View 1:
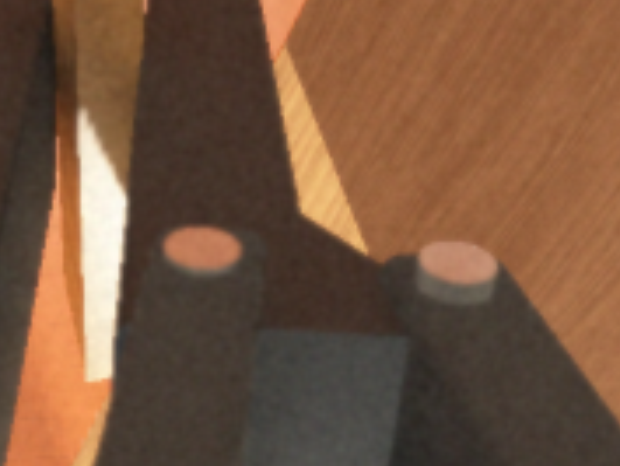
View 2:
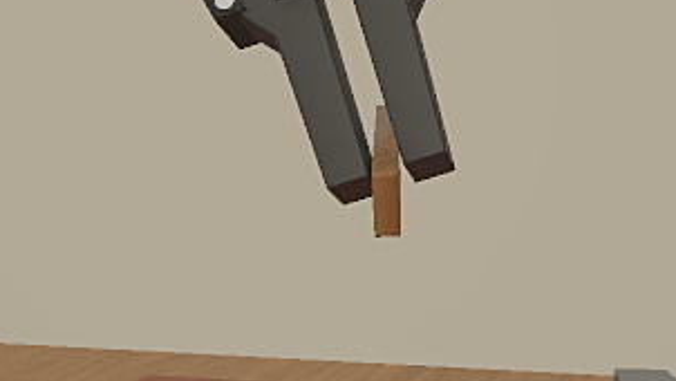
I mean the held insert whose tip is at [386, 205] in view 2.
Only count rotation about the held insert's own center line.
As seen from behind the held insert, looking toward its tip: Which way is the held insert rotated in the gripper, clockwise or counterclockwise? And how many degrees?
Counterclockwise, 15°
